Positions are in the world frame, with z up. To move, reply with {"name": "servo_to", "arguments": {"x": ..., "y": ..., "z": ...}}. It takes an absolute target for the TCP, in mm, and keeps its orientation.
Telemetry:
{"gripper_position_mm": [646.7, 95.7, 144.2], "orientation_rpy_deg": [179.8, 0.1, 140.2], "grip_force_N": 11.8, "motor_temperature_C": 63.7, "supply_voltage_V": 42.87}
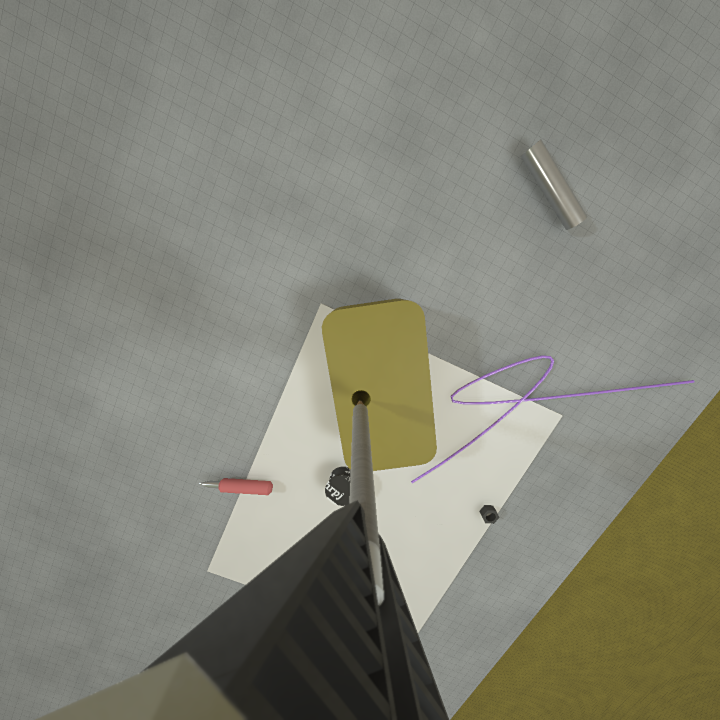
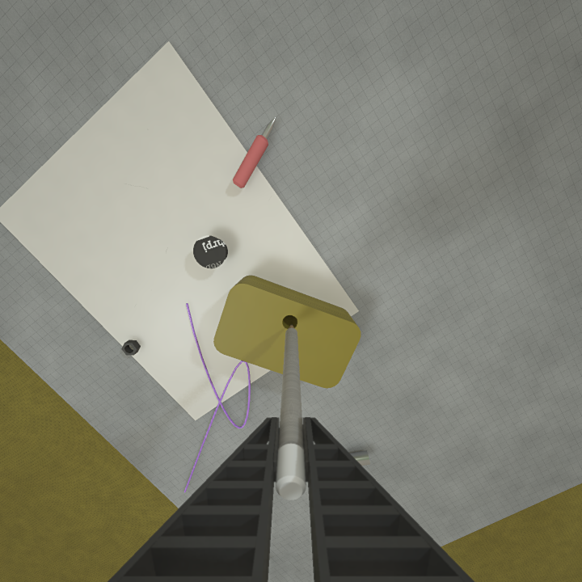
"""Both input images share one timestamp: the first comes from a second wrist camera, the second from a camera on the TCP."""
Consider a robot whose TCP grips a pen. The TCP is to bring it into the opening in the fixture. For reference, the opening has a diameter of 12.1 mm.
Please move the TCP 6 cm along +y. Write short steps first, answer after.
Now at [646.7, 95.7, 144.2]
Move by [0.0, 60.0, 0.0]
x: 646.7 + 0.0 = 646.7
y: 95.7 + 60.0 = 155.7
z: 144.2 + 0.0 = 144.2
=> {"name": "servo_to", "arguments": {"x": 646.7, "y": 155.7, "z": 144.2}}
